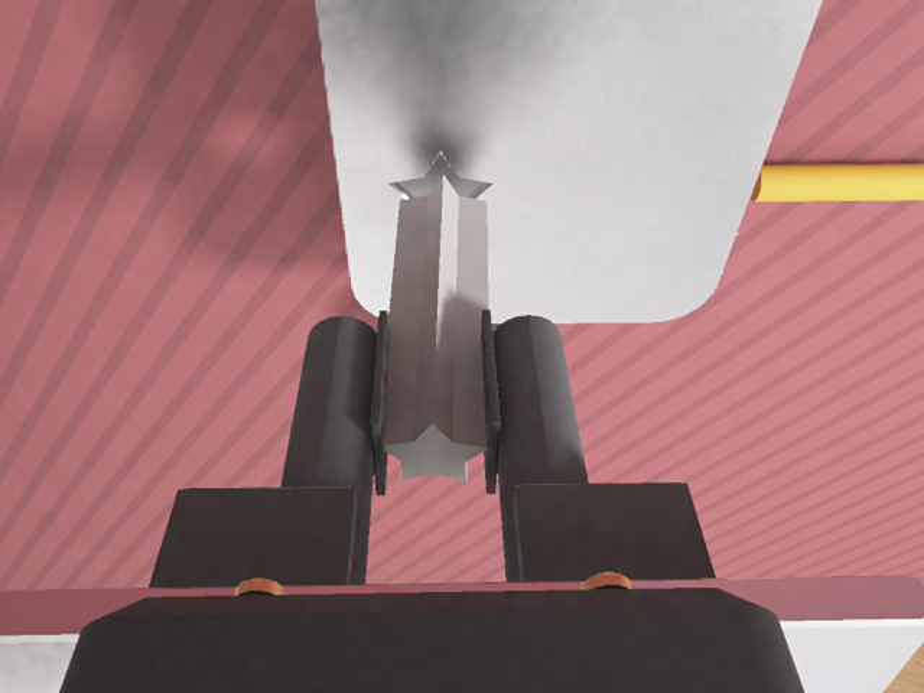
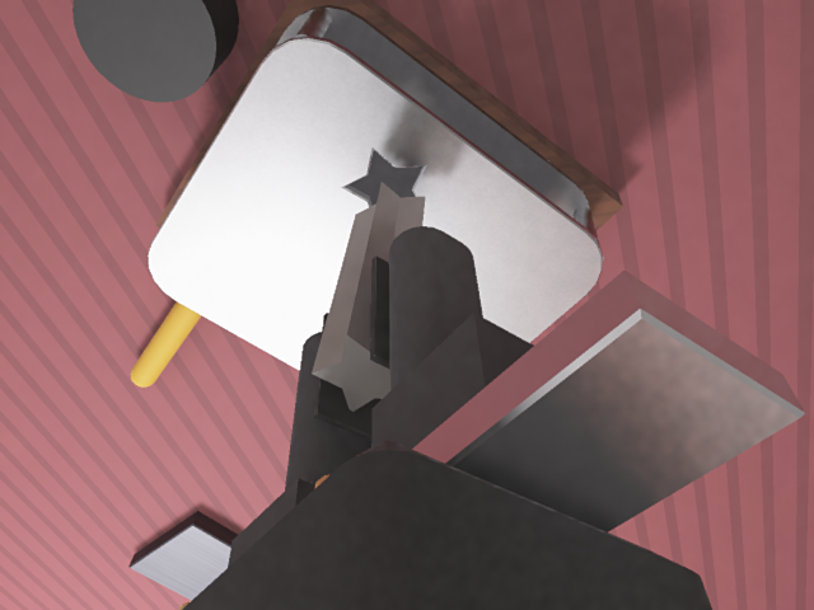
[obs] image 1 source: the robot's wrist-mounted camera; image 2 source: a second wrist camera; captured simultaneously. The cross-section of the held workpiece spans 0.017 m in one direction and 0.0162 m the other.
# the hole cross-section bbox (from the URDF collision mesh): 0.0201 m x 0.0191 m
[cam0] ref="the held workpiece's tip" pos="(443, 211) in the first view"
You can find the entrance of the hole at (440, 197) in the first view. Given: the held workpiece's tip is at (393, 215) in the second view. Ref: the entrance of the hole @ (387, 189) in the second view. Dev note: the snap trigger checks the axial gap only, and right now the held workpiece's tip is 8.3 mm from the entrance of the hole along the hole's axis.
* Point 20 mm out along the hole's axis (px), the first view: (441, 263)
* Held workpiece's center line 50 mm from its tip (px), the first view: (434, 421)
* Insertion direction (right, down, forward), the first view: [-0.03, -0.75, 0.66]
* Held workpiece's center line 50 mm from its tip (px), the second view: (369, 352)
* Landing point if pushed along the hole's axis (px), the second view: (397, 198)
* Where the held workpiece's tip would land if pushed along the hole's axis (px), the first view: (443, 185)

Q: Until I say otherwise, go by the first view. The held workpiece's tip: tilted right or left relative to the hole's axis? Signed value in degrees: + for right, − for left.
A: 2

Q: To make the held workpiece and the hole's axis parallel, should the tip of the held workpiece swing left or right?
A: Left

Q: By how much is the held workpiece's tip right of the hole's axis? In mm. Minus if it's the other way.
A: 0.5

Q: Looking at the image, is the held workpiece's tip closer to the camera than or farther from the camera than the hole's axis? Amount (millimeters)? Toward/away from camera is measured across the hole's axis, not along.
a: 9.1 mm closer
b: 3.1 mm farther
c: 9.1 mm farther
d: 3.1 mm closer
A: d

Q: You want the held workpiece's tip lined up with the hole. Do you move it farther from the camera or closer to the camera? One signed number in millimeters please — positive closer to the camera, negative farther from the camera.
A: -3.1

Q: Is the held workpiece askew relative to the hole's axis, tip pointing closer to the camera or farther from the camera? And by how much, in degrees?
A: Closer, 1°
